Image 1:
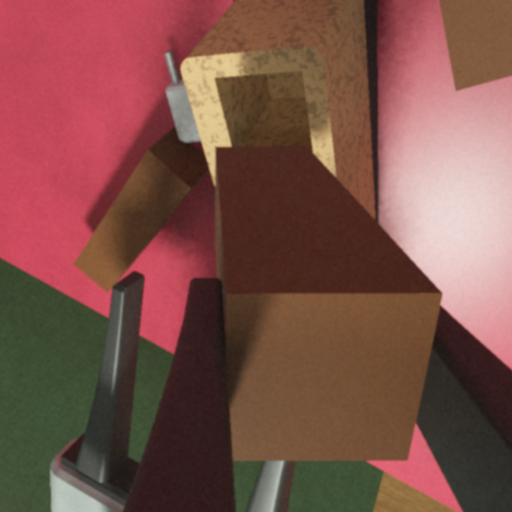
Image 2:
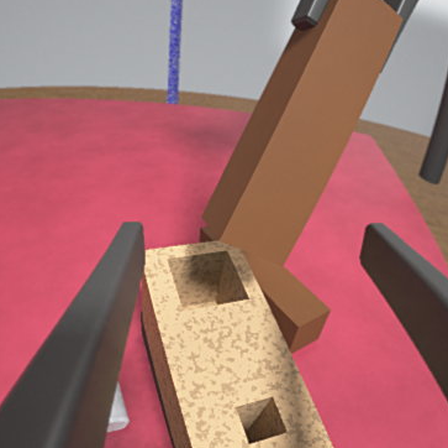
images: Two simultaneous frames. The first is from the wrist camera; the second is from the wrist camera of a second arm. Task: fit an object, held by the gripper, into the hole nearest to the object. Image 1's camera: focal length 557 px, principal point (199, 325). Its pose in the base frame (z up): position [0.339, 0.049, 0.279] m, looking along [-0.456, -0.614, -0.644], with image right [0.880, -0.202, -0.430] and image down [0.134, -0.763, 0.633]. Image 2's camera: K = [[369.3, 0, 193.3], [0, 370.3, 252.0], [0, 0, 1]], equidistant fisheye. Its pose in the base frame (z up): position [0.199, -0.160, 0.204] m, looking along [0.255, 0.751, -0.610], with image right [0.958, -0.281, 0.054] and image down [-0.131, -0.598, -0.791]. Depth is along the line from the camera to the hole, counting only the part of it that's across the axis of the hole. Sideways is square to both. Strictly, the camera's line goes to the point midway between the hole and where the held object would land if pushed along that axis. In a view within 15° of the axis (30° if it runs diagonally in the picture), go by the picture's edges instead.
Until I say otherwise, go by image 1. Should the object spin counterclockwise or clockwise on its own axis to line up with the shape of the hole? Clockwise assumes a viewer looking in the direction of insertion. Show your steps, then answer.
Across its leading end, its midline runs from (215, 192) to (303, 191)
Matched to the hole, that would run from (215, 200) to (303, 183)
So it's rolled about 11° clockwise
Answer: Counterclockwise
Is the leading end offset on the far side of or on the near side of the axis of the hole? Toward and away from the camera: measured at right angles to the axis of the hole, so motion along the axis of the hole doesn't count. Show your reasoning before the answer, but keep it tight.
Image 1: leading end at (259, 192), hole at (264, 118)
Image 2: leading end at (240, 240), hole at (207, 278)
Let g be the gap along the axis, d the offset away from image 1's camera, and s the offset to the right in image 1
s ≈ 12.0 mm
In image 1 it looks 21.7 mm out along the axis: 0.59 g + 0.81 d - 0.04 s = 21.7
In image 2 it looks 19.1 mm out along the axis: 0.65 g - 0.74 d - 0.15 s = 19.1
Solving: g = 34.6 mm, d = 2.2 mm
Answer: Far side
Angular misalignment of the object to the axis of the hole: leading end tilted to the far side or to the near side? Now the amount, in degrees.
Far side, 33°
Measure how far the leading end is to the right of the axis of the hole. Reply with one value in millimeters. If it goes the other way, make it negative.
12.0
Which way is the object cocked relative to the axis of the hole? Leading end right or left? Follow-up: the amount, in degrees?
Left, 10°
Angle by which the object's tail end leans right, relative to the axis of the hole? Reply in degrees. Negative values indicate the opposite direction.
10
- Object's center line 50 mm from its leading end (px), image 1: (274, 236)
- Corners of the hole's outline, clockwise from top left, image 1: (214, 77), (302, 70), (313, 156), (234, 157)
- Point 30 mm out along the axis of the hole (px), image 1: (237, 163)
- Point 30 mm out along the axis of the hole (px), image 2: (215, 236)
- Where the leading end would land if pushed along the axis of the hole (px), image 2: (227, 289)
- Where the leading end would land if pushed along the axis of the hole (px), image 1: (288, 138)
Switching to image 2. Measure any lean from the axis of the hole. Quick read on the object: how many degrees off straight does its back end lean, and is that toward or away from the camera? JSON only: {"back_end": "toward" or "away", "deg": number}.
{"back_end": "away", "deg": 31}
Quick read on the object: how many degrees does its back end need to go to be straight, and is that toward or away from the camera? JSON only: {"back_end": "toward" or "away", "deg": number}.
{"back_end": "toward", "deg": 31}
